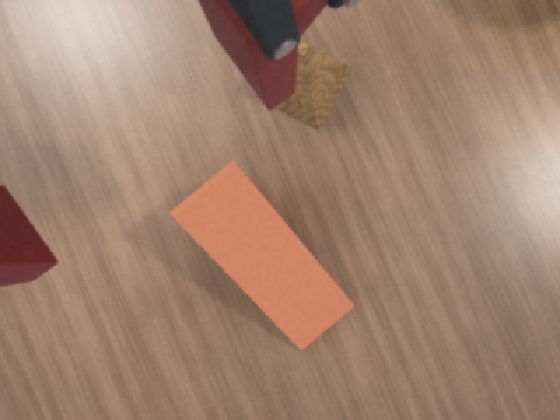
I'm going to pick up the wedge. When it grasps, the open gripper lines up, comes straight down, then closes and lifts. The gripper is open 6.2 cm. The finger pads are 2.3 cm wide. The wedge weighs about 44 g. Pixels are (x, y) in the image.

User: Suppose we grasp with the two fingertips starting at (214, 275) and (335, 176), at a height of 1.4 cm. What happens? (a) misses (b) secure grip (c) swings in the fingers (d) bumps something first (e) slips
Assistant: b
